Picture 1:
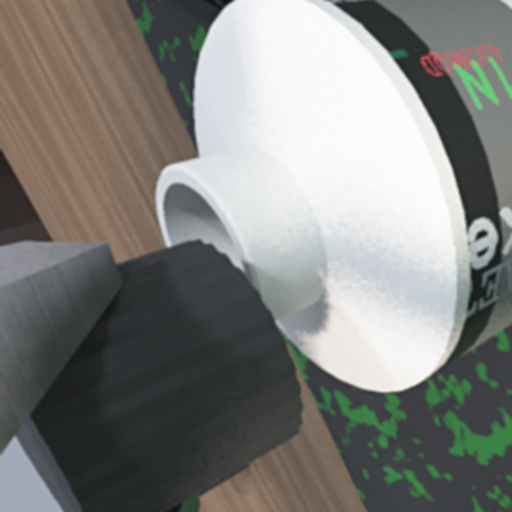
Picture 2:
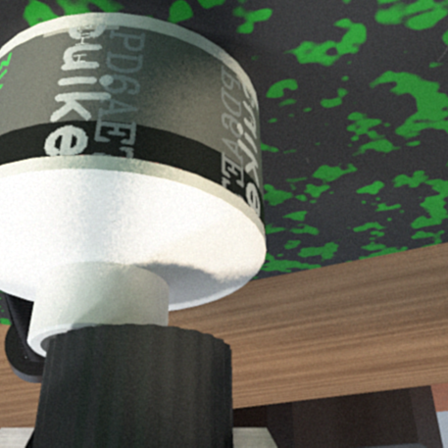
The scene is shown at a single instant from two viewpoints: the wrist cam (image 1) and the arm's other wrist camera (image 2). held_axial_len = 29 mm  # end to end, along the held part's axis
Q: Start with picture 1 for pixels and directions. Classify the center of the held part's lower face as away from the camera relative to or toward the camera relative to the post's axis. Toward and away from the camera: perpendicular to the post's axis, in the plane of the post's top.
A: Toward
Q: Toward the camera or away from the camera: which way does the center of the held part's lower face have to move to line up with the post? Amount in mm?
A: Away, 4.9 mm
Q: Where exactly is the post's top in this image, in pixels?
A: (204, 254)
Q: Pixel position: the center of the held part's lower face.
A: (238, 344)
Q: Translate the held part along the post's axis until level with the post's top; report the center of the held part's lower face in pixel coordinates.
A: (259, 334)
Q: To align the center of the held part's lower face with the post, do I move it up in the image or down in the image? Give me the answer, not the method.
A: Up
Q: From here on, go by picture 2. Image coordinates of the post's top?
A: (97, 348)
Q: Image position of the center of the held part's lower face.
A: (140, 350)
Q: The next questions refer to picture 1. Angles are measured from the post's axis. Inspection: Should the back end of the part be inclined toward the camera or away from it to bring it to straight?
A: The back end should be inclined 2° toward the camera.
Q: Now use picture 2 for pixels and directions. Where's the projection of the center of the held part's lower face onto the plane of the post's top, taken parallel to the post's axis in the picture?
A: (142, 330)
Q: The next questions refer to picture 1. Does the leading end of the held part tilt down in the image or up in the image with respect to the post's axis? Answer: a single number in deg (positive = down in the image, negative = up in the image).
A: 1
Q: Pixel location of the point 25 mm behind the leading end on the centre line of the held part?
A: (63, 421)
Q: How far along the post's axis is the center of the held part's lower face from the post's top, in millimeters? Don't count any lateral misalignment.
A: 3.7 mm
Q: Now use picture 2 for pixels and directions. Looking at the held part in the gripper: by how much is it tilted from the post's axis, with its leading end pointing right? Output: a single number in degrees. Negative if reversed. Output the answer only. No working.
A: 0
